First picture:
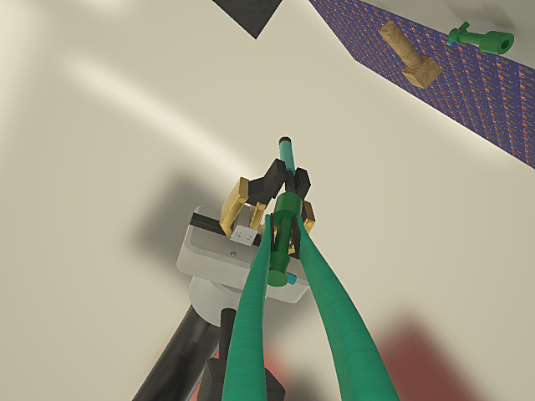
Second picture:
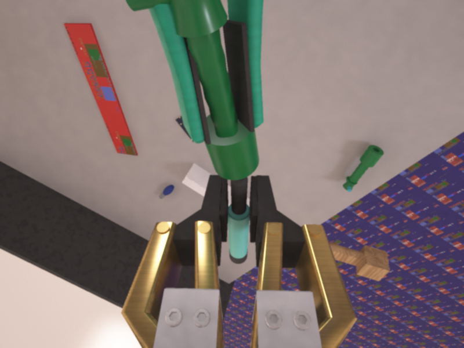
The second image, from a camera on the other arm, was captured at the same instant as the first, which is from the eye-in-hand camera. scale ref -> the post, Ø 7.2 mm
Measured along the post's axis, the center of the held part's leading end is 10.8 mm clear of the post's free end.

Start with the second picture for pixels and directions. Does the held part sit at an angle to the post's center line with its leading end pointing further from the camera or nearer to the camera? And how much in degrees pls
Further, 4 deg
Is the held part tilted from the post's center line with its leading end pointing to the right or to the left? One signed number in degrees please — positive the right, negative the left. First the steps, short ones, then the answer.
Leading end at (236, 161)
50 mm back along its center line: (201, 26)
If it were straight, that would be at (236, 16)
The difference has a component of 34.1 px to the left
At about 4.37 px/mm, that's 34.1 / 4.37 = 7.8 mm
Its rear end leans asin(7.8 / 50) = 9° that way, so its leading end points to the right
Answer: 9
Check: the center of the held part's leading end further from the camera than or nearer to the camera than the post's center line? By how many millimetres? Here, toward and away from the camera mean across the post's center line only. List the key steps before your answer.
The second picture: leading end at (236, 161), post at (239, 177)
The first picture: leading end at (289, 202), post at (290, 192)
Let g be the gap along the axis, d the offset away from the second picture's camera, and s the offset to the right in the second picture
s ≈ -1.2 mm
In the second picture it looks 5.8 mm out along the axis: 0.62 g + 0.78 d + 0.01 s = 5.8
In the first picture it looks 6.5 mm out along the axis: 0.58 g - 0.69 d + 0.43 s = 6.5
Solving: g = 10.8 mm, d = -1.1 mm
Answer: Nearer, 1.1 mm
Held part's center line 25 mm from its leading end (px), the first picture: (284, 227)
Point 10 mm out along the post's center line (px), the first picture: (291, 200)
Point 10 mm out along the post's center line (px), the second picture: (239, 160)
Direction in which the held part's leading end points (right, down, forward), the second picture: [0.17, 0.58, 0.80]
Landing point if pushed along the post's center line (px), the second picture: (236, 179)
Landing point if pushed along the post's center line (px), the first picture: (288, 192)
